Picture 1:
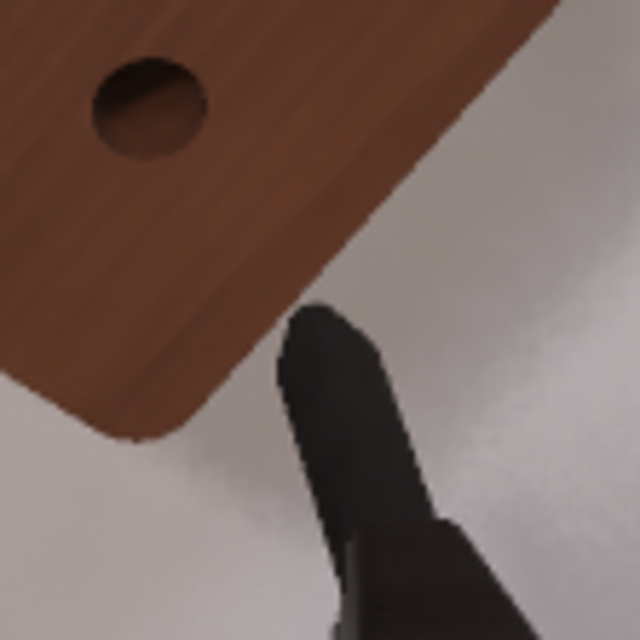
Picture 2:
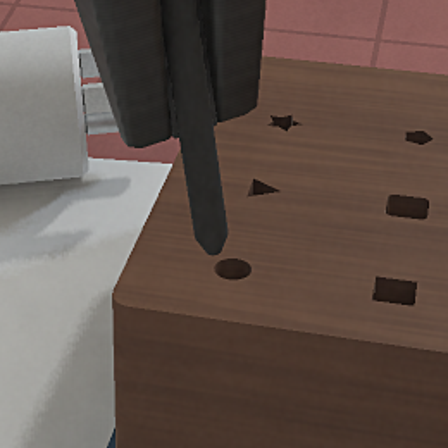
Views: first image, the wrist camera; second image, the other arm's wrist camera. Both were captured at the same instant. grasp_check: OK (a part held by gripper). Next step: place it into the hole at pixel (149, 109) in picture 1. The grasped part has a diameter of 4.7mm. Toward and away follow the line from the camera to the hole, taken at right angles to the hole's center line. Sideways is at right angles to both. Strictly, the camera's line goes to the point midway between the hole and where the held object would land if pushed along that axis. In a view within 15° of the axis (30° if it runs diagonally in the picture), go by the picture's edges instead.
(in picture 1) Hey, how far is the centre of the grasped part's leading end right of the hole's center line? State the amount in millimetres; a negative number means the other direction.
3.6
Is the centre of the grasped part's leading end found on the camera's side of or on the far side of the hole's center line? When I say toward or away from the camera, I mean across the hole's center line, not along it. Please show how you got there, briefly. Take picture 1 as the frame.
Picture 1: tip at [313, 321], hole at [149, 109]
Picture 2: tip at [213, 250], hole at [232, 269]
Let g be the gap along the axis, d the offset away from picture 1's camera, and s the offset to the right in picture 1
s ≈ 3.6 mm
In picture 1 it looks 11.0 mm out along the axis: 0.54 g + 0.84 d - 0.02 s = 11.0
In picture 2 it looks 2.4 mm out along the axis: 0.82 g - 0.41 d - 0.39 s = 2.4
Solving: g = 8.5 mm, d = 7.7 mm
=> far side
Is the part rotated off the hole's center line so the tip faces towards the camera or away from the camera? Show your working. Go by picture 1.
If it were straight, the part would be seen about 37° from end-on
It's seen about 45° from end-on
Its rear end leans 45 - 37 = 8° away from the camera, so its tip points towards the camera
=> towards
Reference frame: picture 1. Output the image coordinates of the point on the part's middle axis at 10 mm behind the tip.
[369, 492]
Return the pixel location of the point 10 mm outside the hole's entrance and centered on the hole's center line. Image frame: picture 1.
[192, 230]
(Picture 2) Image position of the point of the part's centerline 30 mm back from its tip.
[185, 62]
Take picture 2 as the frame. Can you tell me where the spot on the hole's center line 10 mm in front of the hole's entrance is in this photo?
[234, 210]
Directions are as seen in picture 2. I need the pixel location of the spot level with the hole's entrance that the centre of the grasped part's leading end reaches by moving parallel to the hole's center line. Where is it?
[212, 300]
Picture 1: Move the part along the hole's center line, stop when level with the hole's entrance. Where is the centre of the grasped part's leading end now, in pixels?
[270, 215]
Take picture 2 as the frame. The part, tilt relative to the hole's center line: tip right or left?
right
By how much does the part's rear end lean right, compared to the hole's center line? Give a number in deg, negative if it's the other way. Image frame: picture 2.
-8
